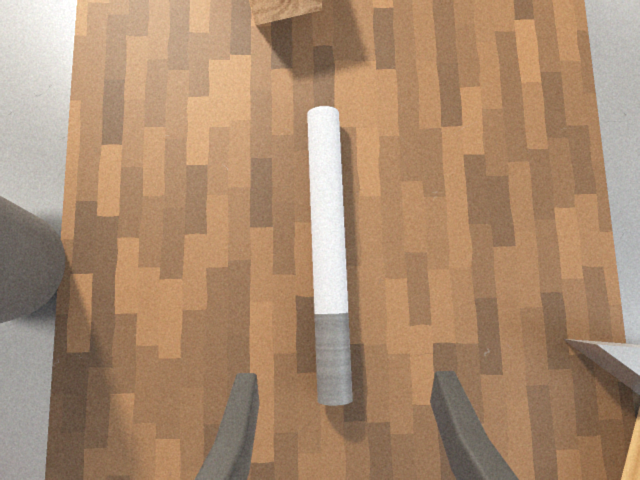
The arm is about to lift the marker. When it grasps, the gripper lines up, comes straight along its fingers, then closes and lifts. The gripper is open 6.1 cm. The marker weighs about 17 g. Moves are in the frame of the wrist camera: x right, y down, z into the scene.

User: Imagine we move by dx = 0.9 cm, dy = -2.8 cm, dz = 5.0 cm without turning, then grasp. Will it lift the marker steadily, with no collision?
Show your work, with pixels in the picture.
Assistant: Open fingertips: (293, 292) and (422, 291)
Their height above the table: 1.1 cm
Way in: clear.
The fingers overlap it by 1.1 cm from their tips.
Width at the pads: 1.5 cm
Once gripped, the pads press on it about 10° from head-on.
Weight: about 17 g
Center of mass: (328, 250)
The pads can hold that.
Answer: Yes

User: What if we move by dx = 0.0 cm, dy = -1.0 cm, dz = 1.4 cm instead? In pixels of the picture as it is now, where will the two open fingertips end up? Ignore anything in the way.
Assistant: (263, 349) and (422, 348)

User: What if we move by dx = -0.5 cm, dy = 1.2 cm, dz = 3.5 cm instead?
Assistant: (259, 387) and (399, 386)

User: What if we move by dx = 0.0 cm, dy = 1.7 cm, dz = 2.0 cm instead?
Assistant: (265, 413) and (418, 412)

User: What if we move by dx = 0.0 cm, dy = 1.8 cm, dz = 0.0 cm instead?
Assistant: (258, 440) and (432, 437)

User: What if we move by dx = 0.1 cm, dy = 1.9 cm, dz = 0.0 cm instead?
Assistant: (261, 444) and (435, 442)

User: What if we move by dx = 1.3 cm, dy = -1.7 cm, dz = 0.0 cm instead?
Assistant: (294, 340) and (468, 338)
